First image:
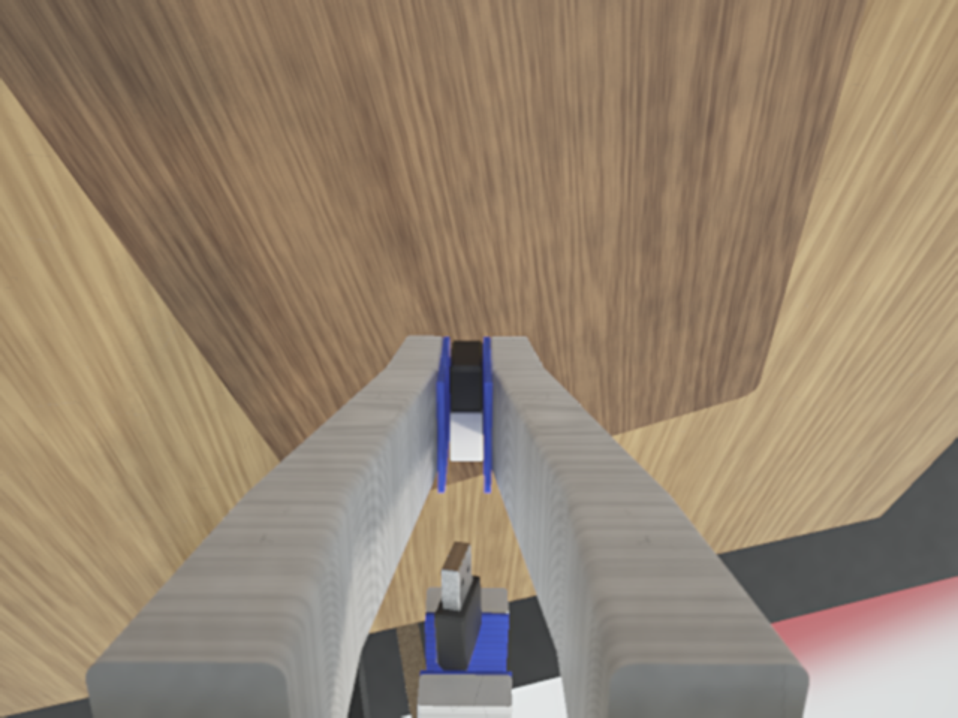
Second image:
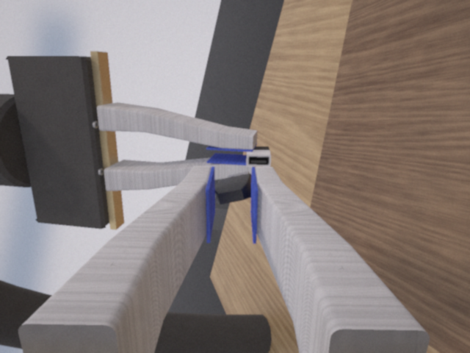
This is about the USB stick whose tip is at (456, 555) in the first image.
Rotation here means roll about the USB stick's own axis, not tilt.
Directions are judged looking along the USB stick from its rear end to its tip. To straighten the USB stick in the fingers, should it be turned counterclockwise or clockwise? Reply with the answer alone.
Clockwise
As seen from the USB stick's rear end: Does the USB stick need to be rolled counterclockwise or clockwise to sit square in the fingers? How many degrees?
Clockwise, 14.2°
